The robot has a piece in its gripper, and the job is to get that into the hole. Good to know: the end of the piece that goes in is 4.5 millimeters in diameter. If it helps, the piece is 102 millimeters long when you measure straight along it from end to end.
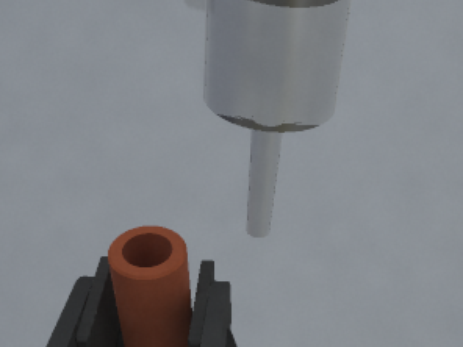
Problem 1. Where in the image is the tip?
(258, 230)
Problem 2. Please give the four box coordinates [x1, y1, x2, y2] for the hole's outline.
[122, 233, 172, 267]
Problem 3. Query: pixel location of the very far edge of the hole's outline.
(147, 233)
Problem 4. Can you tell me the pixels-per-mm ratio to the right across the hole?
6.9
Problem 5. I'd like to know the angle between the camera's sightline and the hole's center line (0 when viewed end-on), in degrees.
46
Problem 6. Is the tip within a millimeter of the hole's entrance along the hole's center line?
Yes
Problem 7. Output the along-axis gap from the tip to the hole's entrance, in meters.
0.0007
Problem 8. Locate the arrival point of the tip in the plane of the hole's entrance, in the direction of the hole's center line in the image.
(258, 233)
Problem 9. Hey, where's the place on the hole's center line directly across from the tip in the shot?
(147, 246)
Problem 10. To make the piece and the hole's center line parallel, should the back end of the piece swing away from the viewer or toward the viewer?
Toward
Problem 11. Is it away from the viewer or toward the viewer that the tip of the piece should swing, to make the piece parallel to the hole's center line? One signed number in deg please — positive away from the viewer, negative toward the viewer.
5
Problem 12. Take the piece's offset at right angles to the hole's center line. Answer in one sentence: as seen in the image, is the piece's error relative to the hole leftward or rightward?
Its error is rightward.
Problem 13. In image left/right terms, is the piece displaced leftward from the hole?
No
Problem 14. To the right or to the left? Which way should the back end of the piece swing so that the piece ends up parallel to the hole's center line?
Left
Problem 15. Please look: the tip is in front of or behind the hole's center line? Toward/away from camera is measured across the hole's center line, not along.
Behind
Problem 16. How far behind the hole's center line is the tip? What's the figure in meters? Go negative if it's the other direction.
0.0022
